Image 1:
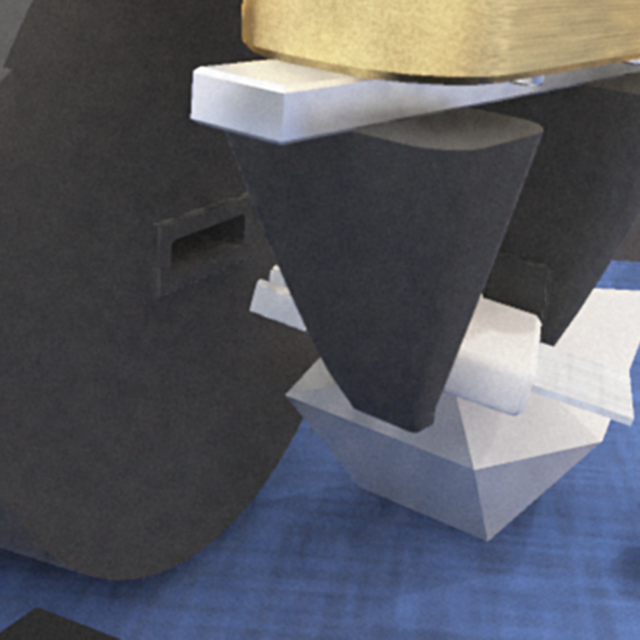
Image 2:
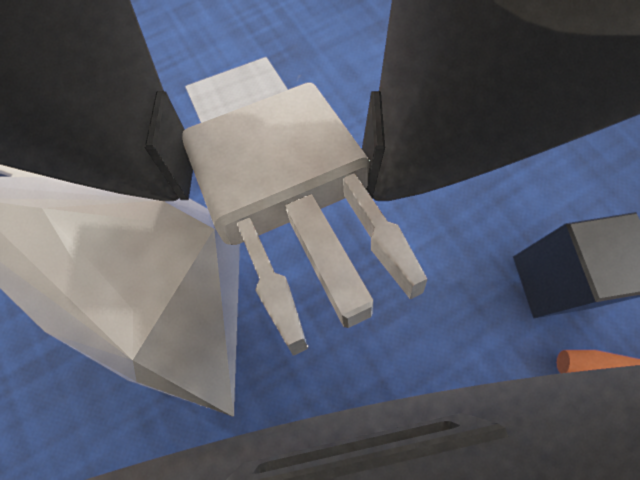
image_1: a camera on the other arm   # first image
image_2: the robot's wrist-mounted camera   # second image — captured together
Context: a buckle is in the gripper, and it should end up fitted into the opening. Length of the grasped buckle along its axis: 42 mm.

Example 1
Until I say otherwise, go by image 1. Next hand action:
Tilt the buckle's back end 9 degrees toward the top of the picture and 17 degrees to the near side, pivoting on its tip. Move the buckle 3.8 mm toward the top of the picture and 2.8 mm to the far side. Then slide it straight in.
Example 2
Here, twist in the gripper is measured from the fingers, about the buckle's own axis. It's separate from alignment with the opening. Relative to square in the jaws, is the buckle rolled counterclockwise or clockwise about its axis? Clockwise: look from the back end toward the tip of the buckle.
Clockwise
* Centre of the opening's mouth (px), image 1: [209, 242]
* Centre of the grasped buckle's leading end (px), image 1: [271, 277]
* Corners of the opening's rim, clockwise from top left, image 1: [171, 241], [245, 213], [244, 244], [170, 275]
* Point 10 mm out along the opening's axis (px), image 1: [263, 251]
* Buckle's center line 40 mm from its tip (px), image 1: [520, 361]
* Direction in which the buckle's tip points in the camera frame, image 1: [-0.95, -0.30, 0.12]
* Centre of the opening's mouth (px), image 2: [356, 445]
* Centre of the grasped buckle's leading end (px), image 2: [359, 317]
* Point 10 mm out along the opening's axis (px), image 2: [336, 351]
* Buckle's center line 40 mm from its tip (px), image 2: [255, 125]
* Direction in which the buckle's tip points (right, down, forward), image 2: [0.41, 0.76, -0.51]
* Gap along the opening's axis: 13.6 mm
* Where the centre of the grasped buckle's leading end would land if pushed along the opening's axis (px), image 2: [387, 433]
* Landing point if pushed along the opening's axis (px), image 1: [196, 264]
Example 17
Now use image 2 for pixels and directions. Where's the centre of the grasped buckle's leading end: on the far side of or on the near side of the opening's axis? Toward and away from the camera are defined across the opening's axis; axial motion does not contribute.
Far side
